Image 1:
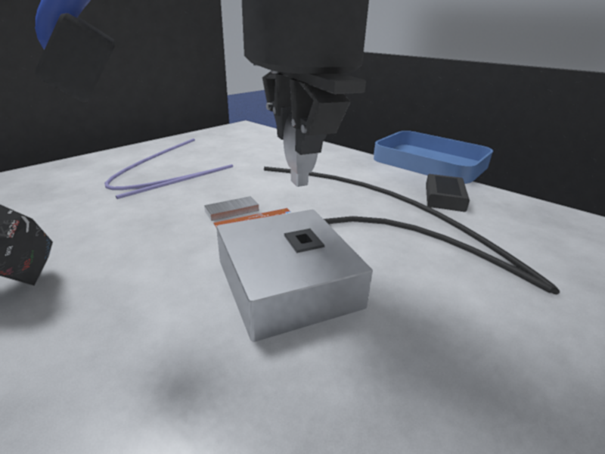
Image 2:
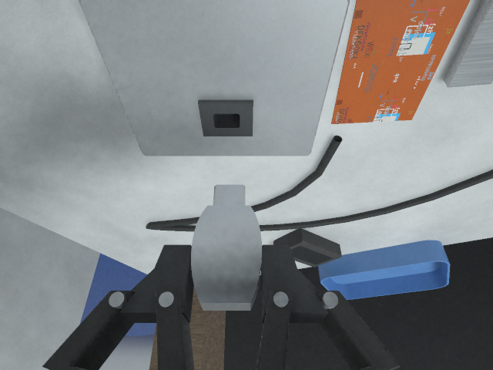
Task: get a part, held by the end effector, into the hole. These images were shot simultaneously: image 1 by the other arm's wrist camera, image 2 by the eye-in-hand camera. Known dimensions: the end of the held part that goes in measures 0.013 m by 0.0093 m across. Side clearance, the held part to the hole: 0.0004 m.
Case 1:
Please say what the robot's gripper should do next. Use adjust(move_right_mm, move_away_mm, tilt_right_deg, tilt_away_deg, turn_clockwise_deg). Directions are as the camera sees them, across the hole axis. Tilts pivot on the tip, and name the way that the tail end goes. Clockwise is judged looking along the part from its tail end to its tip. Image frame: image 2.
adjust(-3.0, 4.1, 0, 0, 0)
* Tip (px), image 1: (299, 183)
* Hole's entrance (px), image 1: (303, 238)
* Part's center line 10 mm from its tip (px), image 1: (299, 170)
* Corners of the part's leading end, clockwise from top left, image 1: (290, 180), (301, 179), (308, 185), (296, 187)
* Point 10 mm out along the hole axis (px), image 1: (304, 227)
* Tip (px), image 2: (230, 190)
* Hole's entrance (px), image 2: (226, 121)
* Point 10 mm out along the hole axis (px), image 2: (226, 134)
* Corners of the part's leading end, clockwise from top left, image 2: (214, 184), (244, 184), (244, 196), (216, 196)
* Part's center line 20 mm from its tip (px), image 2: (228, 233)
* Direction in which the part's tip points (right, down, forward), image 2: [0.00, -0.82, 0.58]
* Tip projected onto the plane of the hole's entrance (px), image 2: (233, 115)
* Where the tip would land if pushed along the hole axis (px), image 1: (297, 237)
